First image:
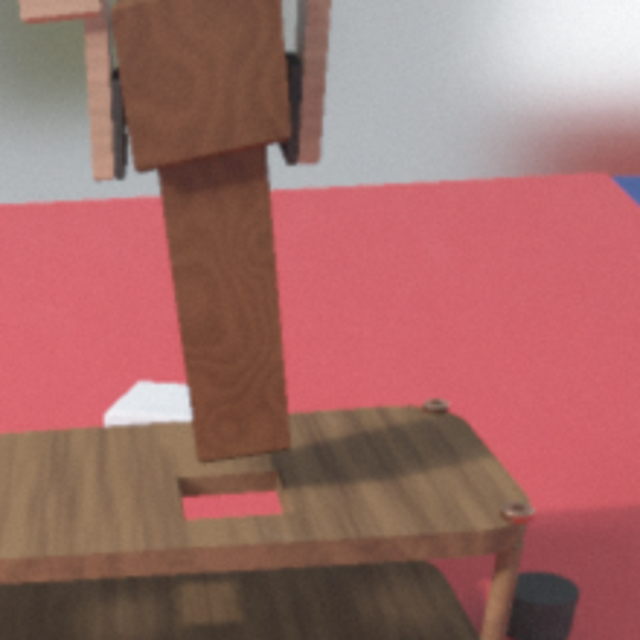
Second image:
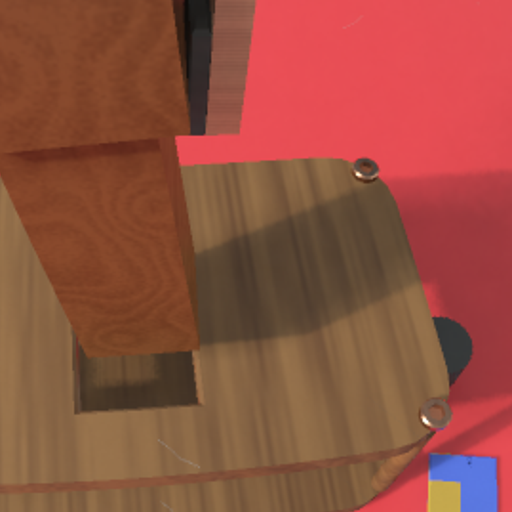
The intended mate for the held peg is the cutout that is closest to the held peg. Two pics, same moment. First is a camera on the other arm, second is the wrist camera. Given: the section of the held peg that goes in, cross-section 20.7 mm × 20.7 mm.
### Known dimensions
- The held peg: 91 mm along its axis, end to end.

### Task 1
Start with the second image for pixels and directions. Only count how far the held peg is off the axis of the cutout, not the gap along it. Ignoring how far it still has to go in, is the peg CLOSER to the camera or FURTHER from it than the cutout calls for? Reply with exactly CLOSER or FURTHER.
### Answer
FURTHER
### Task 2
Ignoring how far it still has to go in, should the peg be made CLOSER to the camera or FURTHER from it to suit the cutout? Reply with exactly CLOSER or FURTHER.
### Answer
CLOSER
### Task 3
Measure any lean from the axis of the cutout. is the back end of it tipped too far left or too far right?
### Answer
left
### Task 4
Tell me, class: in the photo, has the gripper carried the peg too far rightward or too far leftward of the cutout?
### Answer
It has carried it too far rightward.
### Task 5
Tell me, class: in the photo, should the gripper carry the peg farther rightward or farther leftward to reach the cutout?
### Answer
It should carry it farther leftward.
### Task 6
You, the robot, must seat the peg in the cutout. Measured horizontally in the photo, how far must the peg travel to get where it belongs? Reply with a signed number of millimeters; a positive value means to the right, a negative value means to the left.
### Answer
-2.2 mm
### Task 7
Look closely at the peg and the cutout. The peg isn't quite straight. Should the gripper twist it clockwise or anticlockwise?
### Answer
anticlockwise
